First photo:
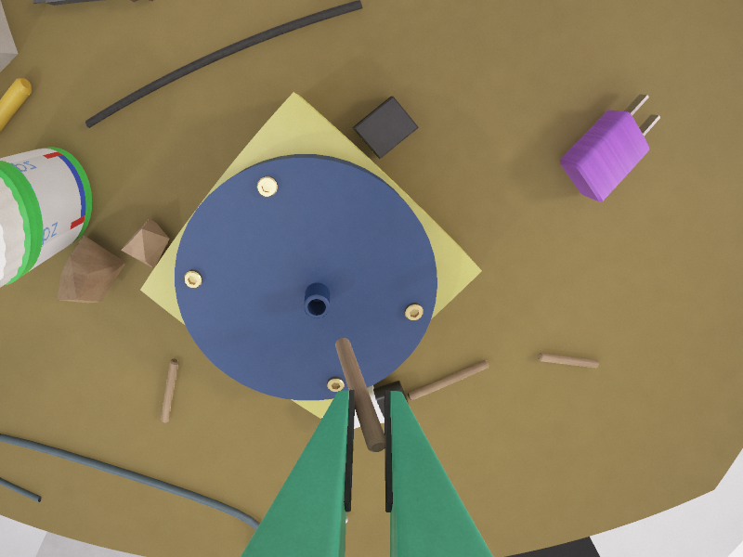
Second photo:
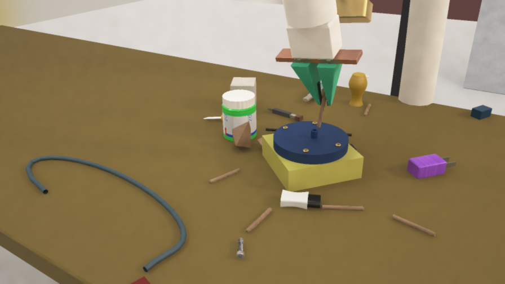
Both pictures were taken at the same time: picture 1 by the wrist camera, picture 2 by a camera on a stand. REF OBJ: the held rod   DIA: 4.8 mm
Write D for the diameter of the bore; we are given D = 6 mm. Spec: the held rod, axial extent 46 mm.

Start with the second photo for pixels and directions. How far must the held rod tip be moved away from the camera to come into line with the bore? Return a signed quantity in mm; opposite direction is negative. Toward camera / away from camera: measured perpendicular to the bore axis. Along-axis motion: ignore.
10
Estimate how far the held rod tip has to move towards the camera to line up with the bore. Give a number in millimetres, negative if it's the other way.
-10
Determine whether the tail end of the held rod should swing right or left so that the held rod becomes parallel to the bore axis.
Left
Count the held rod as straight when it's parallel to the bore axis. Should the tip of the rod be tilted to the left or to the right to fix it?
The tip should be tilted to the right.
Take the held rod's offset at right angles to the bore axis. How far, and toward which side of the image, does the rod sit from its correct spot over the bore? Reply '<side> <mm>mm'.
right 5mm
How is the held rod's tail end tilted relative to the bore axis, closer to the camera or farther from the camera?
Closer
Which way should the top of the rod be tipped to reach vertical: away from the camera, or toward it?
away
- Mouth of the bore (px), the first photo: (316, 307)
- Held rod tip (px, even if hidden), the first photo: (342, 342)
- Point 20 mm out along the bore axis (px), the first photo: (314, 338)
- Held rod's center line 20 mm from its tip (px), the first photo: (354, 380)
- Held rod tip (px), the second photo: (318, 127)
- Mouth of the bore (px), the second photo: (314, 130)
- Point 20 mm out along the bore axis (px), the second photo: (315, 115)
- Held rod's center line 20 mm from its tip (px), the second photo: (321, 112)
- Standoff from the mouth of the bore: 9 mm
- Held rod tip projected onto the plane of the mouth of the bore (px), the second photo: (318, 133)
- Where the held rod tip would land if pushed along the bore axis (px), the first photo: (341, 328)
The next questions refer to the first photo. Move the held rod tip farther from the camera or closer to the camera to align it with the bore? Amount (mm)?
8 mm closer
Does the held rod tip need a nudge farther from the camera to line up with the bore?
No
